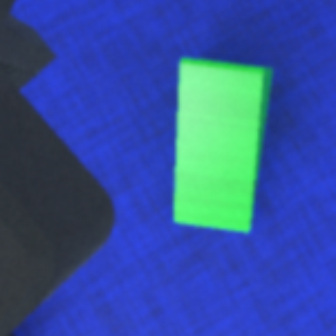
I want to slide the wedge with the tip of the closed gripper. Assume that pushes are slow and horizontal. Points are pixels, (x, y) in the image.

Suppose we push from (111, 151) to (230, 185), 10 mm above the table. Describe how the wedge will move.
It slides, and turns counterclockwise by about 45° (seen from above).

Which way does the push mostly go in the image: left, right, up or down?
right
